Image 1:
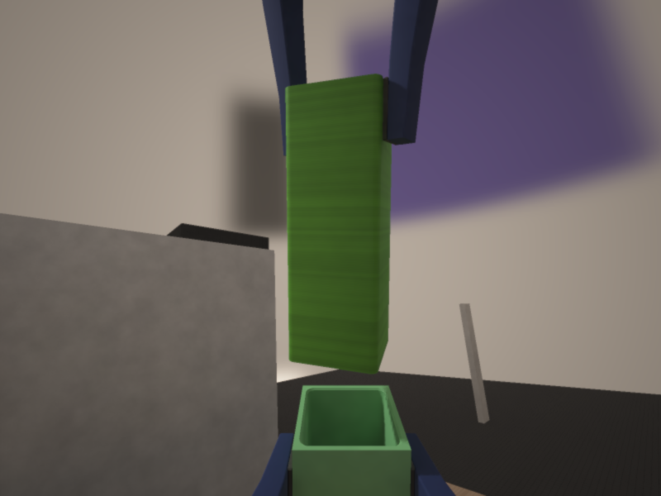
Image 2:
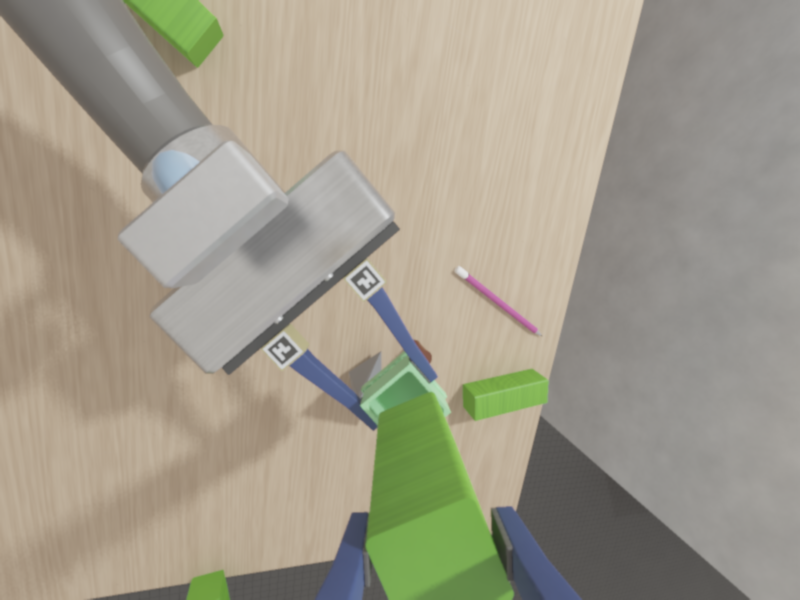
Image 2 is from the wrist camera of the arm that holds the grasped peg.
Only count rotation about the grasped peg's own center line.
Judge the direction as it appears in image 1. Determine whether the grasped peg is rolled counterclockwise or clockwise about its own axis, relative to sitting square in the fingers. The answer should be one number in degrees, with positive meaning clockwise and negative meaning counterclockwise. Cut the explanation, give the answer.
-20
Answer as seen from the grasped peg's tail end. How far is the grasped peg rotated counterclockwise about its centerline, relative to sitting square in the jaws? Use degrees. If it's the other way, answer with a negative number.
20
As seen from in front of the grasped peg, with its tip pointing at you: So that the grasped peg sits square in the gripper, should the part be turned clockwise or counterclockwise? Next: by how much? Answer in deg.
counterclockwise, 20 degrees
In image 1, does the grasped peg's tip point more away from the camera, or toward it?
away
